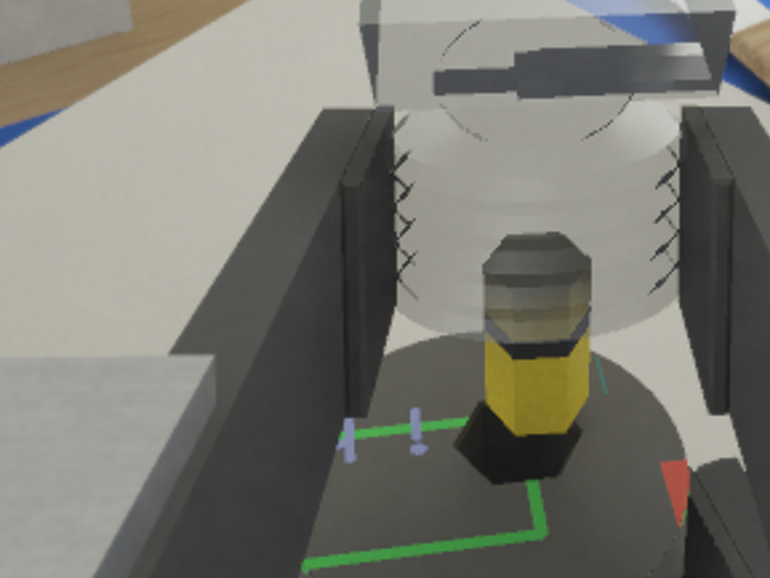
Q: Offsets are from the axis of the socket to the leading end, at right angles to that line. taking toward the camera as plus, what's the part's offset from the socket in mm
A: -4 mm
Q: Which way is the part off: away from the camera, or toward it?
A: away
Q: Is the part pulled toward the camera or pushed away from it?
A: pushed
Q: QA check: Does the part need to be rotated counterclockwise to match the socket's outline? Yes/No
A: Yes
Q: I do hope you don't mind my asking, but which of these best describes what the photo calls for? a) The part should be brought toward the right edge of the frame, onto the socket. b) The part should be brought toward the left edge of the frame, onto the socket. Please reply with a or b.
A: b
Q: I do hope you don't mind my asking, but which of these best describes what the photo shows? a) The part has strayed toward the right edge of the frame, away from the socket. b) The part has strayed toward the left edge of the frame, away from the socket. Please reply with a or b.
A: a
